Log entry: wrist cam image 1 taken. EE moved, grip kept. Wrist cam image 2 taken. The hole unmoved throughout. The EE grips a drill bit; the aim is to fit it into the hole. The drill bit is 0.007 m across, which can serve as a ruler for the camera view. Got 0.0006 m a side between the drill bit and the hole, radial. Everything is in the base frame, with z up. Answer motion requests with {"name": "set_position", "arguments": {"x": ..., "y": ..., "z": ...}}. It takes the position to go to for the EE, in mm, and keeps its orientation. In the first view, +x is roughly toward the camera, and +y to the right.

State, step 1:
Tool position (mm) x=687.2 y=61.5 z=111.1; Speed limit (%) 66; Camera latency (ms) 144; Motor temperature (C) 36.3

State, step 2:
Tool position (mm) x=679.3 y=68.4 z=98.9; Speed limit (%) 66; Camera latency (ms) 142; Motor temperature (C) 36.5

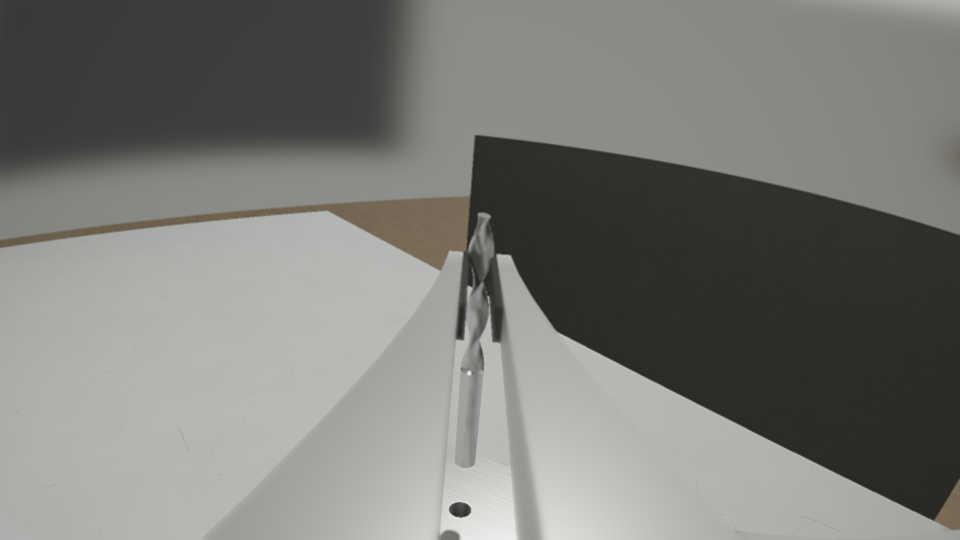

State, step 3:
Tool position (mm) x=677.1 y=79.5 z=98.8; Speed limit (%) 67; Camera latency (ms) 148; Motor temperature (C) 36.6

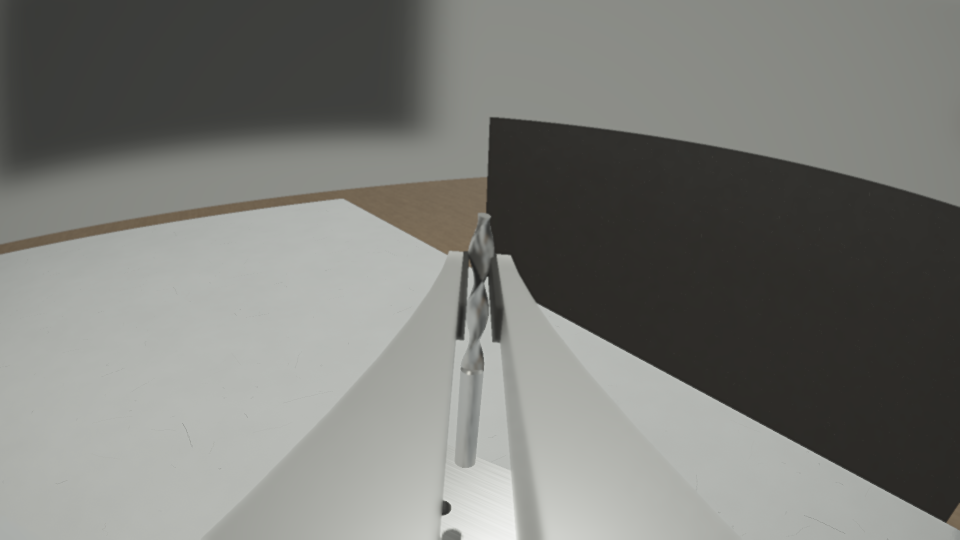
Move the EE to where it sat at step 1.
{"name": "set_position", "arguments": {"x": 687.2, "y": 61.5, "z": 111.1}}
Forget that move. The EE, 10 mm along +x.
{"name": "set_position", "arguments": {"x": 687.1, "y": 79.5, "z": 98.8}}
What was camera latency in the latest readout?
148 ms
